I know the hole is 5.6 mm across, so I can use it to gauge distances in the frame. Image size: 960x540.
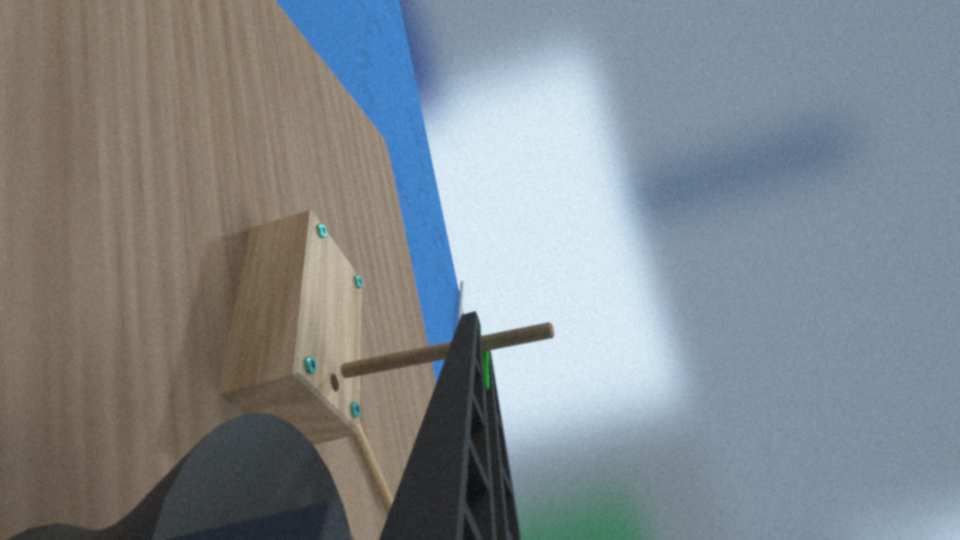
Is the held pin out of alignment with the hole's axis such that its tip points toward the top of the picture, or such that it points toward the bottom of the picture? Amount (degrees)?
Up, 3°
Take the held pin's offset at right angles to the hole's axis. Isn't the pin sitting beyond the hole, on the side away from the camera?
Yes
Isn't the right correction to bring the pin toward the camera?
Yes
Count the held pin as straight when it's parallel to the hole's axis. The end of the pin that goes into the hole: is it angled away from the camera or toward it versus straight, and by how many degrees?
Away from the camera, 5°
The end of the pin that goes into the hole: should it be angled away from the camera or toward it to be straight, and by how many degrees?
Toward the camera, 5°
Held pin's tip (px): [343, 371]
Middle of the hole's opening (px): [334, 382]
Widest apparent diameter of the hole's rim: 19 px
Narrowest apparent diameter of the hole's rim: 8 px
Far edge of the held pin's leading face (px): [345, 370]
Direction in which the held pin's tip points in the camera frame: [-0.95, 0.22, 0.23]
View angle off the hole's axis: 66°
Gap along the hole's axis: 2.5 mm
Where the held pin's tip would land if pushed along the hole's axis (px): [335, 373]
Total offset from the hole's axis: 3.5 mm
